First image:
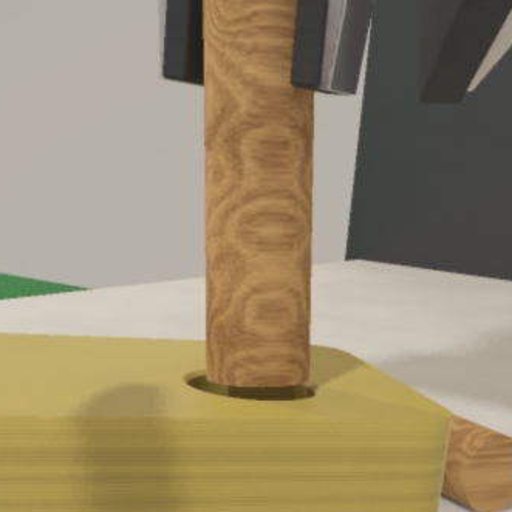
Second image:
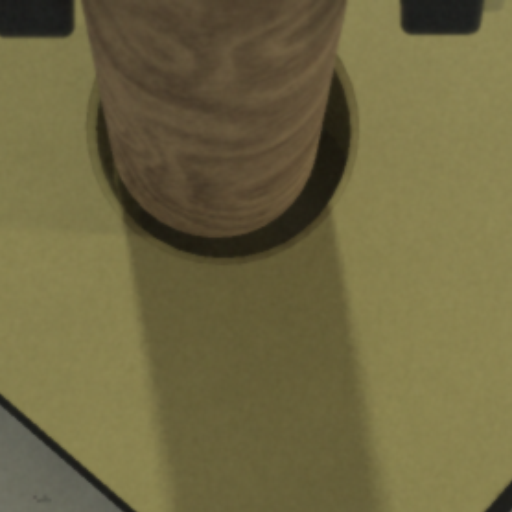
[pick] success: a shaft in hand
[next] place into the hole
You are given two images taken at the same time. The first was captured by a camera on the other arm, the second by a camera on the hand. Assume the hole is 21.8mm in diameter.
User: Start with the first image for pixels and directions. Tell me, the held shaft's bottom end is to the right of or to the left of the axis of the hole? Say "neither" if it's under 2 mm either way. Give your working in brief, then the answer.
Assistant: Tip at (257, 378), hole at (251, 383)
Gap along the axis ≈ 1.0 mm
Pushed straight in, it lands at (257, 383)
Its miss has a component of 5.7 px to the right
Scale that way ≈ 5.92 px/mm
Offset = 5.7 / 5.92 = 1.0 mm
=> neither

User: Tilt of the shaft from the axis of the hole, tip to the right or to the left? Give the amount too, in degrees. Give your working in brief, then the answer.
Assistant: Tip at (257, 378)
50 mm back along its center line: (259, 64)
If it were straight, that would be at (286, 63)
The difference has a component of 26.6 px to the left
At about 6.41 px/mm, that's 26.6 / 6.41 = 4.1 mm
Its top leans asin(4.1 / 50) = 5° that way, so its tip points to the right
=> 5° right

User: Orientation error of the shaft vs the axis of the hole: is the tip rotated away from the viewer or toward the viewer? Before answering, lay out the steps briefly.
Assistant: If it were straight, the shaft would be seen about 78° from end-on
It's seen about 81° from end-on
Its top leans 81 - 78 = 3° away from the viewer, so its tip points toward the viewer
=> toward

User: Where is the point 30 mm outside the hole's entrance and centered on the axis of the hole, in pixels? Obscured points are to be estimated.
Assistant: (267, 201)

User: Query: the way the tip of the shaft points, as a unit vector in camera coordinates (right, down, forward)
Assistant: [-0.01, 0.97, 0.23]

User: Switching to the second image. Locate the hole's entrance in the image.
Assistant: (222, 128)

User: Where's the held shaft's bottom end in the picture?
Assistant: (214, 134)

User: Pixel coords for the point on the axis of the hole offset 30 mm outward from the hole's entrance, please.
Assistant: (182, 6)

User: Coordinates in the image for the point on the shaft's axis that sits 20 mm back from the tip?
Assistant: (214, 58)

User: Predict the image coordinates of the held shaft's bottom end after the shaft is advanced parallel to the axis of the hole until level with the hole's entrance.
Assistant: (215, 137)

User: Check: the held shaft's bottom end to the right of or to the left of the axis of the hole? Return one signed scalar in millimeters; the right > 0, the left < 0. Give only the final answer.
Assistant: -0.9

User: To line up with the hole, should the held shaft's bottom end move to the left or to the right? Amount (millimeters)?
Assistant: 0.9 mm right
